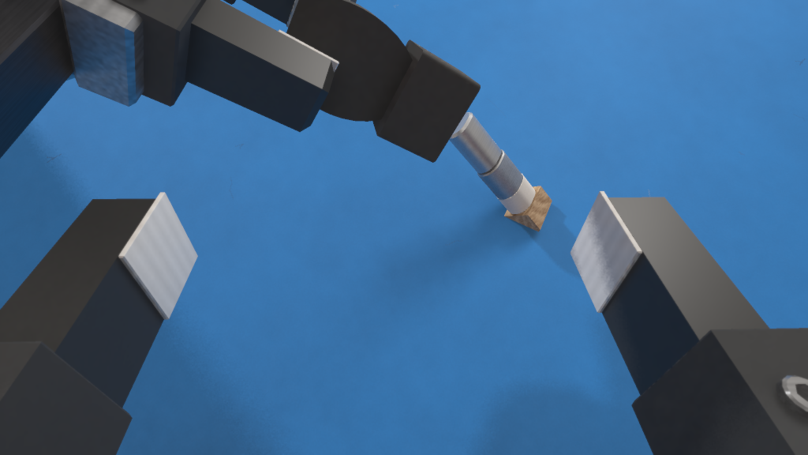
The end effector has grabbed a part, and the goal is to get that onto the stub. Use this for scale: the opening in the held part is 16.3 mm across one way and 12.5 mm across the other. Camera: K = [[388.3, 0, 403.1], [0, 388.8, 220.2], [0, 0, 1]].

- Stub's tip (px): (458, 123)
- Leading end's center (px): (447, 115)
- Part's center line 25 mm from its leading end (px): (376, 76)
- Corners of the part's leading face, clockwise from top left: (459, 70), (482, 86), (434, 164), (419, 139)
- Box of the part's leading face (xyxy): [419, 70, 482, 164]
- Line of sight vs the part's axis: 68 degrees
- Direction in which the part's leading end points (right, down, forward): [0.86, 0.34, 0.38]
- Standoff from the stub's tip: 21.6 mm
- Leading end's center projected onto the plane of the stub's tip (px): (485, 161)

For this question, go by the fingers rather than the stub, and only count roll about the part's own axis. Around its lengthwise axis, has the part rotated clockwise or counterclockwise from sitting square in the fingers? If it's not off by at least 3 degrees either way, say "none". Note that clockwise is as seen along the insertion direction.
Counterclockwise

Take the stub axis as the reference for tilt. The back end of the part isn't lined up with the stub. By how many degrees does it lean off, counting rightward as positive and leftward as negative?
-19°

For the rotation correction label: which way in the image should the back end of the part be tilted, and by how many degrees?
Right, 19°

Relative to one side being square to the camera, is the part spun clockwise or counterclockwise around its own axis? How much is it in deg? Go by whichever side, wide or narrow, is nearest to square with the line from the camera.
8 degrees clockwise

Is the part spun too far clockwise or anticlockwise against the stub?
clockwise

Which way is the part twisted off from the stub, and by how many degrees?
Clockwise, 41°

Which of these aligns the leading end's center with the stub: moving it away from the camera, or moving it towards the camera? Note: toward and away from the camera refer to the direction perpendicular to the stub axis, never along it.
Away

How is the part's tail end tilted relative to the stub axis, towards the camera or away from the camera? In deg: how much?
2 degrees towards
